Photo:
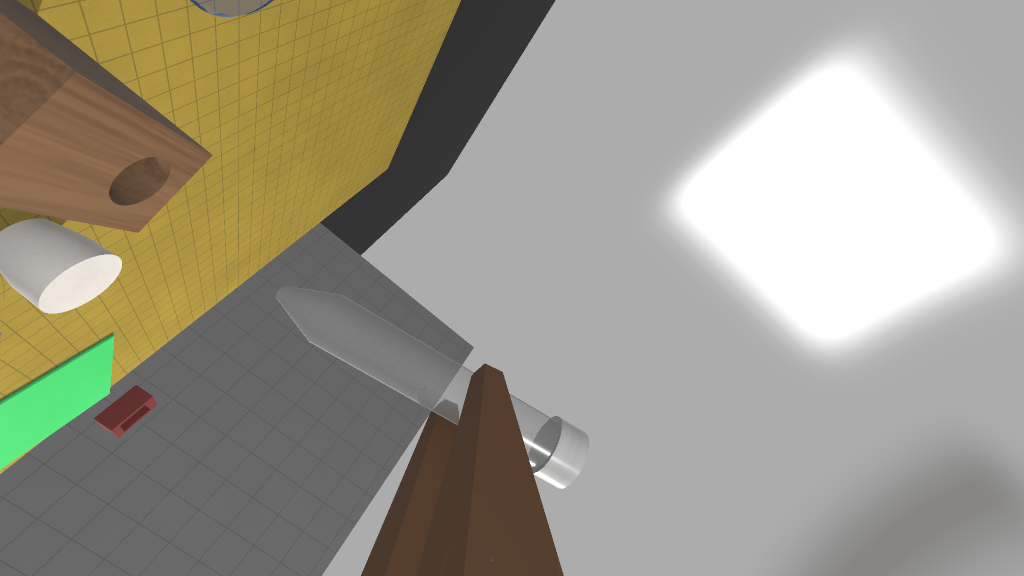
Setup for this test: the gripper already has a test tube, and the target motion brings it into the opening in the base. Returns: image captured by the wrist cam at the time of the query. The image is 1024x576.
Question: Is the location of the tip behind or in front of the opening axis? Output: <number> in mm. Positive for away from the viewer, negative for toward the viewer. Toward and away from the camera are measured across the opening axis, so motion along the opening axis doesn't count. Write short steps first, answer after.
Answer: Tip at (280, 291), opening at (141, 181)
Gap along the axis ≈ 42.6 mm
Pushed straight in, it lands at (137, 182)
Its miss has a component of 1.8 px toward the viewer
Scale that way ≈ 2.52 px/mm
Offset = 1.8 / 2.52 = 0.7 mm
Answer: -0.7
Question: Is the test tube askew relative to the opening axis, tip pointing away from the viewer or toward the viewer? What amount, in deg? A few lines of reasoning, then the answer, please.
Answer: If it were straight, the test tube would be seen about 77° from end-on
It's seen about 75° from end-on
Its rear end leans 77 - 75 = 2° toward the viewer, so its tip points away from the viewer
Answer: away, 2°
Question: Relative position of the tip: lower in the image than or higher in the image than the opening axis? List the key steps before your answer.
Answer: Tip at (280, 291), opening at (141, 181)
Gap along the axis ≈ 42.6 mm
Pushed straight in, it lands at (137, 182)
Its miss has a component of 3.0 px toward the bottom of the picture
Scale that way ≈ 4.3 px/mm
Offset = 3.0 / 4.3 = 0.7 mm
Answer: lower
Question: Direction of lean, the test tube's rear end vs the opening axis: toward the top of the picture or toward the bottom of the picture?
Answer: up
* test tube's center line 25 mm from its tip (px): (364, 339)
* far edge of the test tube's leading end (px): (281, 292)
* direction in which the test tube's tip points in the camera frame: [-0.83, -0.53, -0.16]
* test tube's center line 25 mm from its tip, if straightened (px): (356, 350)
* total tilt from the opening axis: 8°
